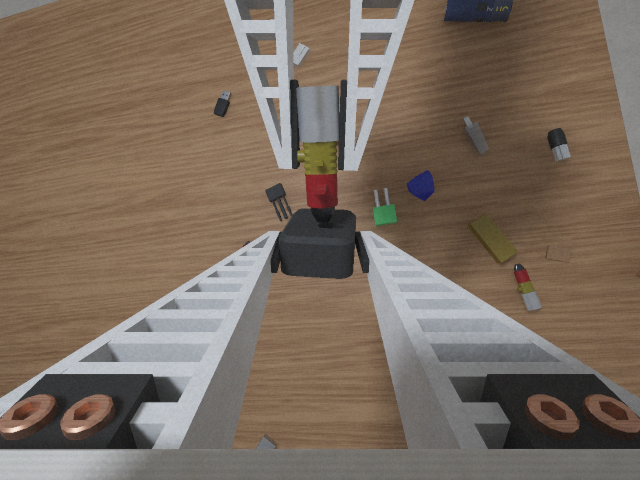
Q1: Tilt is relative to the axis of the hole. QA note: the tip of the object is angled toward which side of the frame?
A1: Right
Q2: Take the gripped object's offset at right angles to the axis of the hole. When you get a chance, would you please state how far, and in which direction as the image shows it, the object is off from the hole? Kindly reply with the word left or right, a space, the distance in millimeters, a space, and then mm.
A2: left 3 mm
